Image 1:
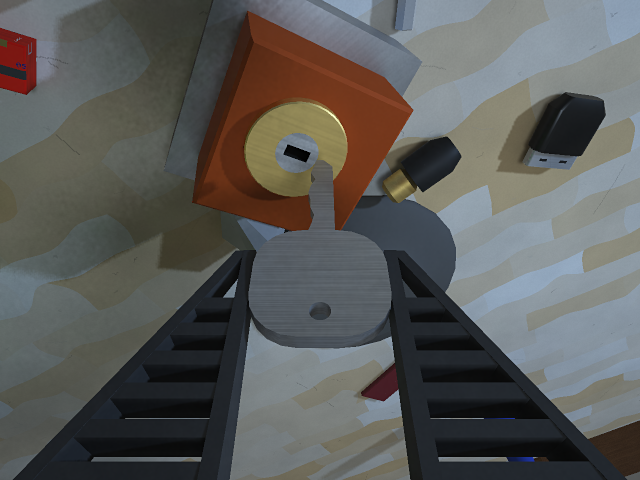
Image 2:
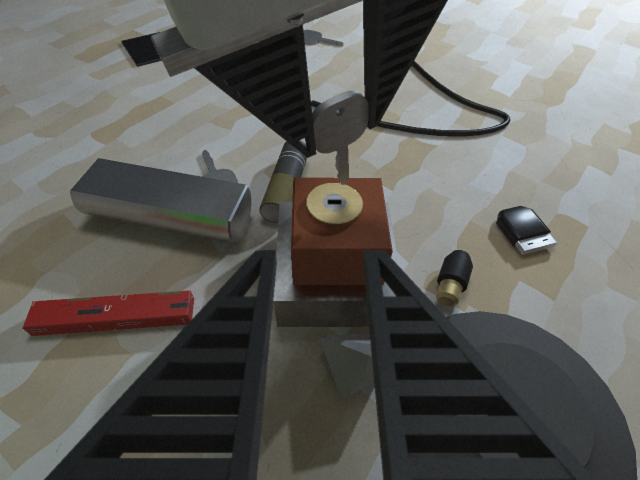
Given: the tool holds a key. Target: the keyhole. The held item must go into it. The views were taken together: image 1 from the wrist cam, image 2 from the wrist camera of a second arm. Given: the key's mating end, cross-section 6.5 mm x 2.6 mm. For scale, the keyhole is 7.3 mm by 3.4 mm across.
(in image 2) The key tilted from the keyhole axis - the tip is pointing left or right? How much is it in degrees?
5° right
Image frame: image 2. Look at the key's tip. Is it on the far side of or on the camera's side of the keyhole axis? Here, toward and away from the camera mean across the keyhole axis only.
Far side
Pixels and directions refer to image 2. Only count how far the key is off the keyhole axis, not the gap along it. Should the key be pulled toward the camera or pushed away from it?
pulled
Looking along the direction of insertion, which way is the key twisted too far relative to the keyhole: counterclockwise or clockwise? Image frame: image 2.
counterclockwise
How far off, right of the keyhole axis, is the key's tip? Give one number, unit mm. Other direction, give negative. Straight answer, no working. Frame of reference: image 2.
3.4
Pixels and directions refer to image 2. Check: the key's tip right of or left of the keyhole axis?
Right
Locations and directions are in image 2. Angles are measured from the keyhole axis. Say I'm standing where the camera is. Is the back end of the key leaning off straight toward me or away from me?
Toward
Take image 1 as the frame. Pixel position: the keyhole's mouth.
(297, 153)
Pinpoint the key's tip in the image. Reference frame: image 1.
(319, 164)
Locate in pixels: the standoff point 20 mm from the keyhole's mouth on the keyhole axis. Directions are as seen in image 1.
(306, 190)
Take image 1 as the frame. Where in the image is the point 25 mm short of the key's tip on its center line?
(319, 227)
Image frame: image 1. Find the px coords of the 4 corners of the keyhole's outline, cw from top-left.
(287, 144), (310, 152), (306, 162), (282, 154)
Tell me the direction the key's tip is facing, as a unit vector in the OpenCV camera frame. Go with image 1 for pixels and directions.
[0.00, -0.70, 0.72]
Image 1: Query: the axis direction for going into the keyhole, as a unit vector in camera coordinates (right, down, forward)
[-0.16, -0.62, 0.77]
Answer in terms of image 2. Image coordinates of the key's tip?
(342, 182)
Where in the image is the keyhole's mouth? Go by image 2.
(334, 202)
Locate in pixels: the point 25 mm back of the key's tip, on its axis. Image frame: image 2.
(340, 149)
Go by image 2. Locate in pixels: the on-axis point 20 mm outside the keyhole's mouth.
(336, 173)
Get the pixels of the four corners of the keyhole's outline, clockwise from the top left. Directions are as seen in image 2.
(327, 199), (341, 199), (341, 204), (327, 204)
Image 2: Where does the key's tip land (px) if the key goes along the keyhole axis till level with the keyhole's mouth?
(341, 197)
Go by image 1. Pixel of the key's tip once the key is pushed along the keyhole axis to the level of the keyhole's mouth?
(314, 147)
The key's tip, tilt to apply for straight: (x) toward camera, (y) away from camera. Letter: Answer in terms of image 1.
y
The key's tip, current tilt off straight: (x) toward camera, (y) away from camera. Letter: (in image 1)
x
